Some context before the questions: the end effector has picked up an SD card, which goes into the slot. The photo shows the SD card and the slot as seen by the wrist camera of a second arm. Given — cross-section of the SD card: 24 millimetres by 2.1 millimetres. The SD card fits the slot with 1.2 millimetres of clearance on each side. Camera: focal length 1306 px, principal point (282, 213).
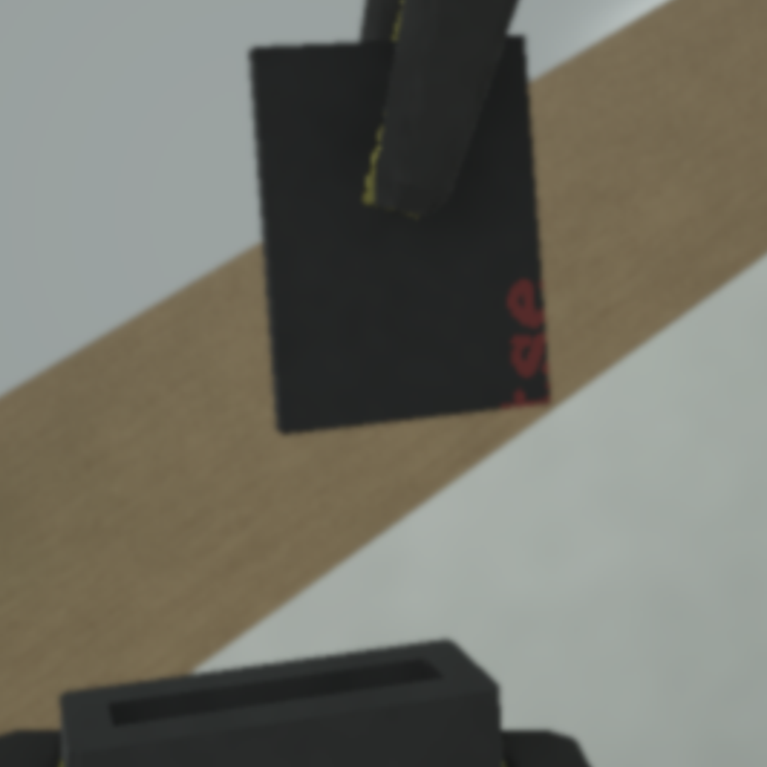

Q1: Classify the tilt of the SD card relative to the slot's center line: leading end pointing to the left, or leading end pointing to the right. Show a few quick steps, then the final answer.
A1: Leading end at (416, 417)
30 mm back along its center line: (390, 64)
If it were straight, that would be at (400, 63)
The difference has a component of 9.7 px to the left
At about 11.9 px/mm, that's 9.7 / 11.9 = 0.8 mm
Its tail end leans asin(0.8 / 30) = 2° that way, so its leading end points to the right
Answer: Right
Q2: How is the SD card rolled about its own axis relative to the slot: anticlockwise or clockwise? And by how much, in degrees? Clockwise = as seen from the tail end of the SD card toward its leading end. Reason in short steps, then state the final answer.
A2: Across its leading end, its midline runs from (278, 434) to (546, 402)
Matched to the slot, that would run from (278, 434) to (546, 402)
So it's rolled about 0°
Answer: 0 deg
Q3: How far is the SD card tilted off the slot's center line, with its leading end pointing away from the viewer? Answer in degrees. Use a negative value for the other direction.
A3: -1
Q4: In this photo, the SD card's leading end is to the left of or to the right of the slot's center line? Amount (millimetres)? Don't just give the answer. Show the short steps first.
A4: Leading end at (416, 417), slot at (277, 690)
Gap along the axis ≈ 19.4 mm
Pushed straight in, it lands at (425, 643)
Its miss has a component of 149.9 px to the right
Scale that way ≈ 12.18 px/mm
Offset = 149.9 / 12.18 = 12.3 mm
Answer: 12.3 mm right
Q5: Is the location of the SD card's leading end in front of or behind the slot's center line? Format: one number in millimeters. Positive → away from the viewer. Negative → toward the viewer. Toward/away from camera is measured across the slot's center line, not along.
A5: 9.1
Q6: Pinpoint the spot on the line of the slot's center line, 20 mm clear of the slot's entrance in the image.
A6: (265, 439)
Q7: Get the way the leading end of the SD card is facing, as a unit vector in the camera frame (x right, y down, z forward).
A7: [0.07, 1.00, 0.01]
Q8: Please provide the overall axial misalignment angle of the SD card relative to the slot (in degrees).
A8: 2
